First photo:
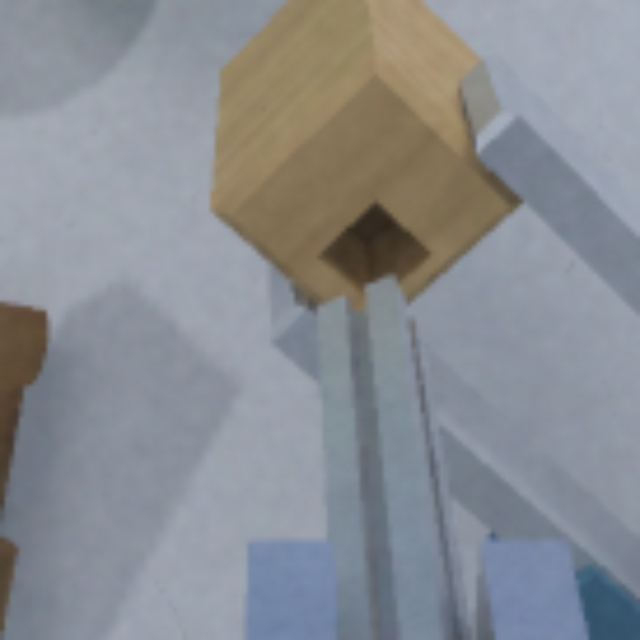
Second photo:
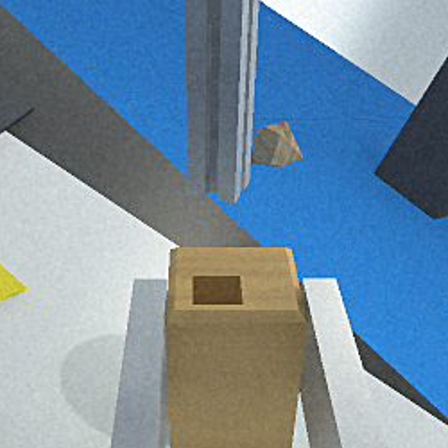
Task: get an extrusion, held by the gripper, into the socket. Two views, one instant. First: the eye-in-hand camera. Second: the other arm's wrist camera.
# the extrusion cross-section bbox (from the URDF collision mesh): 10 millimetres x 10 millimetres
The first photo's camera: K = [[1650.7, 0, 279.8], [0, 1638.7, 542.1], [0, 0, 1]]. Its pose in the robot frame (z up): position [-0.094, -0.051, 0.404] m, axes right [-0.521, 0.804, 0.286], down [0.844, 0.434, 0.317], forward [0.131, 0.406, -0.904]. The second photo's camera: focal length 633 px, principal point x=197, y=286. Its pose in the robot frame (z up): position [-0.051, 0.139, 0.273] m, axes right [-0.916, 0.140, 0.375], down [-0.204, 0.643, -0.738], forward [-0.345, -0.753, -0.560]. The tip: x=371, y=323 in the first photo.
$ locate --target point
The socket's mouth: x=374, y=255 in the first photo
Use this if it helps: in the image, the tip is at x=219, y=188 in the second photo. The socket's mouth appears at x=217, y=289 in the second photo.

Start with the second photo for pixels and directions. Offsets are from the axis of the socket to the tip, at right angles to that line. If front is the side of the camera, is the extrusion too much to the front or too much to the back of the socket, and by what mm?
Too much to the back, 2.4 mm.
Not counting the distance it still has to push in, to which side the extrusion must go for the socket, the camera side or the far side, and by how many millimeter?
To the camera side, 2.4 mm.
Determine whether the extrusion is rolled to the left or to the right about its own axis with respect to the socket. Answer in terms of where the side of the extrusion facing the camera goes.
left
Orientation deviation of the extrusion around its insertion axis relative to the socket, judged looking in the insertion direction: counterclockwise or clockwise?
clockwise
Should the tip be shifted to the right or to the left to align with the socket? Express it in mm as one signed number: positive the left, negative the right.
0.0
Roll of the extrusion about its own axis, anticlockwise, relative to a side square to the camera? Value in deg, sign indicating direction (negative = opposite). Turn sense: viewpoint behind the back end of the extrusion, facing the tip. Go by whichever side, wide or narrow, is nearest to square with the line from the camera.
-18
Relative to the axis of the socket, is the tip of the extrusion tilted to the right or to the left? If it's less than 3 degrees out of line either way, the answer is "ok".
ok
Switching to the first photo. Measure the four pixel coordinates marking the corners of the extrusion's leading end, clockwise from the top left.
x=317, y=306, x=393, y=274, x=425, y=341, x=350, y=371
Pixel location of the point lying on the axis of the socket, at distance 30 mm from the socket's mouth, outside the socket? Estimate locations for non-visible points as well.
x=388, y=359
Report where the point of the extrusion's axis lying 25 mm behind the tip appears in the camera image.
x=382, y=425
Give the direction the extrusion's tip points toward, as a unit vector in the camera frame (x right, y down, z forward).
[0.00, -0.56, 0.83]
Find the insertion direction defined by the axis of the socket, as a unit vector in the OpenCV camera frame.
[-0.01, -0.57, 0.82]
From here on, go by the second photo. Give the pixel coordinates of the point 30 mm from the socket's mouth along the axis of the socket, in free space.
x=219, y=165
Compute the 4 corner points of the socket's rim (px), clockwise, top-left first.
x=192, y=275, x=240, y=275, x=242, y=304, x=192, y=304
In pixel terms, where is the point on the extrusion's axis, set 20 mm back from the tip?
x=221, y=91
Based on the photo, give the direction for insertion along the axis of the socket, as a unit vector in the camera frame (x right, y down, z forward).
[0.00, 0.81, 0.58]
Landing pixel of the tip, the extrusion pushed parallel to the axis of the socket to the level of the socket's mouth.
x=216, y=283
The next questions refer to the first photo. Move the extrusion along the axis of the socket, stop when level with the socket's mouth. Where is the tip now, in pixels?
x=362, y=243
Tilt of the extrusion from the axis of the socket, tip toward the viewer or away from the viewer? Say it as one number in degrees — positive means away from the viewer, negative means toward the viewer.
0
